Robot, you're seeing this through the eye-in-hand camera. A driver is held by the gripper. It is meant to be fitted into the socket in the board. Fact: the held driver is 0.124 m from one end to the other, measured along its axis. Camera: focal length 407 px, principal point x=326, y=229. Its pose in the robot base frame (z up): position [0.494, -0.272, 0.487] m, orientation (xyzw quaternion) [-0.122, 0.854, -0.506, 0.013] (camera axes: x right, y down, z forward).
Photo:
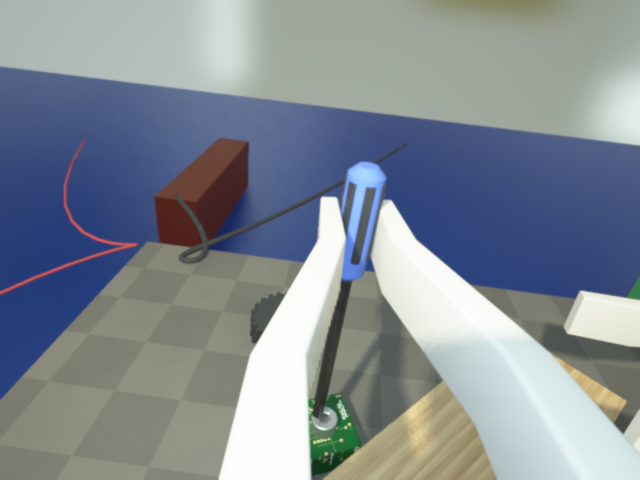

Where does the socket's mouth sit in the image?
x=324, y=417
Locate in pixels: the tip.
x=317, y=414
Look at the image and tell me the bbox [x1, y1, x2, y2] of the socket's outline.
[318, 412, 330, 422]
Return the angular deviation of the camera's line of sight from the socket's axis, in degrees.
36.3°
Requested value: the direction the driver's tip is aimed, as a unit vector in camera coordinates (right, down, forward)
[-0.15, 0.87, 0.47]
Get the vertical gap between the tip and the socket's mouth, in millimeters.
3.5 mm
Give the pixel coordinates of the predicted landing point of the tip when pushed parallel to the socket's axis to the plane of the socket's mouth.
x=316, y=418
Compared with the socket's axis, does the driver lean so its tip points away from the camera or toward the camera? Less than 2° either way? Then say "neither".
neither
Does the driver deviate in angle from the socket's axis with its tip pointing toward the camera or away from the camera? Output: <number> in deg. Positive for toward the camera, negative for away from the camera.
+1.3
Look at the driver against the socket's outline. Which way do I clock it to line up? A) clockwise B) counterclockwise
B
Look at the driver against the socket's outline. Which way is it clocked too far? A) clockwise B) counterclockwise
A
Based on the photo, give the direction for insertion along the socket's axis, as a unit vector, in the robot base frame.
[0.00, 0.00, -1.00]
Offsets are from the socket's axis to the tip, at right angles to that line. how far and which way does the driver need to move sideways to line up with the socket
3.6 mm right
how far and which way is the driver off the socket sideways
3.6 mm left
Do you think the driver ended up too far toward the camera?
Yes
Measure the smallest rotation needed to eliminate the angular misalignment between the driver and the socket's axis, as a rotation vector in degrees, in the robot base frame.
[-2, 2, 0]
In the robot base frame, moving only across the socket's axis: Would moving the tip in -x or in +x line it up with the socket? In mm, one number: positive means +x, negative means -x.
-3.4
